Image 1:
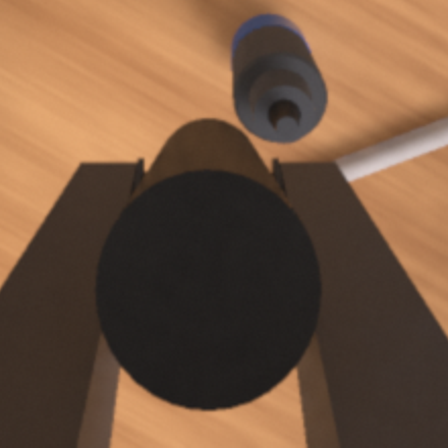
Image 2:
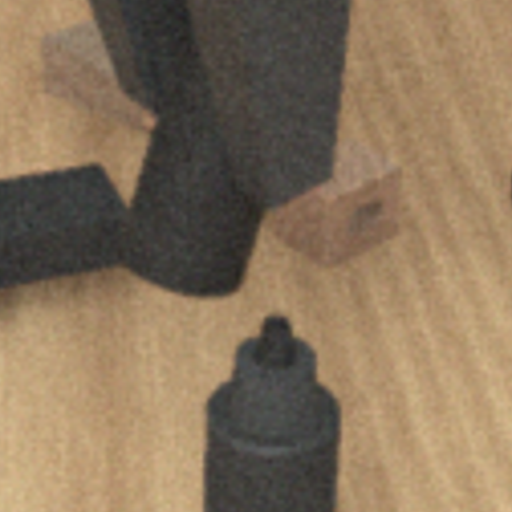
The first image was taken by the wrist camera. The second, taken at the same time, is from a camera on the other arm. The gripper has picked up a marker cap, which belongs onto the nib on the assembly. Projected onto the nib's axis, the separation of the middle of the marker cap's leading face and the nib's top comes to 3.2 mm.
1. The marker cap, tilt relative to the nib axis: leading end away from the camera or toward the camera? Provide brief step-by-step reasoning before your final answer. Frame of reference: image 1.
If it were straight, the marker cap would be seen about 26° from end-on
It's seen about 8° from end-on
Its tail end leans 26 - 8 = 18° toward the camera, so its leading end points away from the camera
Final answer: Away

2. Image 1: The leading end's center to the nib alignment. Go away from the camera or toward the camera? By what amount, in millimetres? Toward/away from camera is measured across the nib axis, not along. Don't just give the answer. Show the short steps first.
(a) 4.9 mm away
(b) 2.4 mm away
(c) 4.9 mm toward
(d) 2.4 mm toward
Image 1: leading end at (208, 170), nib at (287, 127)
Image 2: leading end at (179, 267), nib at (277, 322)
Let g be the gap along the axis, d the offset away from image 1's camera, and s the offset to the right in image 1
s ≈ -12.7 mm
In image 1 it looks 3.8 mm out along the axis: 0.39 g + 0.91 d + 0.15 s = 3.8
In image 2 it looks 6.2 mm out along the axis: 0.82 g - 0.39 d - 0.43 s = 6.2
Solving: g = 3.2 mm, d = 4.9 mm
Final answer: c

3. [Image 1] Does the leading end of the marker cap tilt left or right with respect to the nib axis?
Left

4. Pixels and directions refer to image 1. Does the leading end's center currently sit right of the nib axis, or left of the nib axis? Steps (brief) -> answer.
Leading end at (208, 170), nib at (287, 127)
Gap along the axis ≈ 3.2 mm
Pushed straight on, it lands at (209, 161)
Its miss has a component of 80.5 px left
Scale that way ≈ 6.32 px/mm
Offset = 80.5 / 6.32 = 12.7 mm
Final answer: Left
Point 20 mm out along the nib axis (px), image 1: (302, 189)
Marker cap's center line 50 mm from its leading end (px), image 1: (208, 273)
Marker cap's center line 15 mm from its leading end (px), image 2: (213, 157)
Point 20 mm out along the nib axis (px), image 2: (282, 179)
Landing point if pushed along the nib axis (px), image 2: (179, 289)

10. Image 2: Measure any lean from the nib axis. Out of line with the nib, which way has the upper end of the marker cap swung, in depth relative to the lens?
Away from the lens

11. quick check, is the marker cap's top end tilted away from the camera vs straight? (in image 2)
yes
